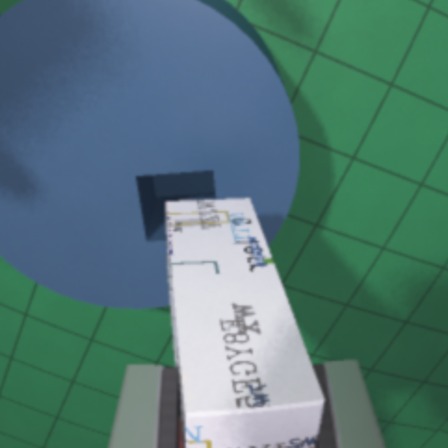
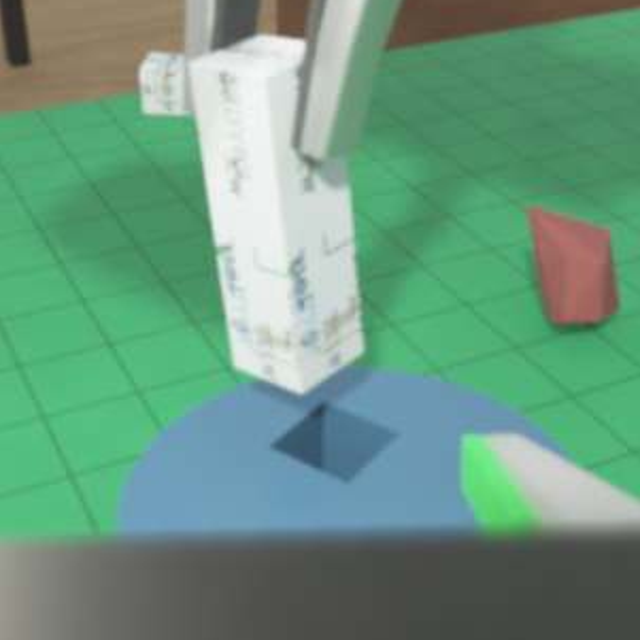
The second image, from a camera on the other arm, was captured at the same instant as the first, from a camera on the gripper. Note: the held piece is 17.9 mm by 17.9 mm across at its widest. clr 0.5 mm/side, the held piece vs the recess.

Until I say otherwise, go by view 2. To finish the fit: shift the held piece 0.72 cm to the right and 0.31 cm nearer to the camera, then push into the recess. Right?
Not yet. Swing the held piece's back end 6° to the right and 4° nearer to the camera, pivoting on its leading end. Turn it 6° anticlockwise, as seen from its back end. Then make that move, and slide it straight in.
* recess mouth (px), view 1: (178, 207)
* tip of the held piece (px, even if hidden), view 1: (207, 235)
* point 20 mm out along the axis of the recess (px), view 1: (173, 250)
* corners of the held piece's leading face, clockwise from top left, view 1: (167, 202), (247, 199), (244, 265), (169, 268)
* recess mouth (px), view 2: (334, 440)
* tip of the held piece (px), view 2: (299, 360)
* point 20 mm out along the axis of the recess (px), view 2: (336, 358)
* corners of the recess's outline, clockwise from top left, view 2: (268, 447), (323, 401), (400, 433), (347, 483)
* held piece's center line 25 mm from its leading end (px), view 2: (285, 245)
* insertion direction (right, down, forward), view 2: [0.00, 0.85, 0.53]
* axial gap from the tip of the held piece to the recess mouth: 1.71 cm
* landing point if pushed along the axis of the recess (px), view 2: (299, 430)
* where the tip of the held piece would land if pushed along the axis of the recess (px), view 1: (208, 199)
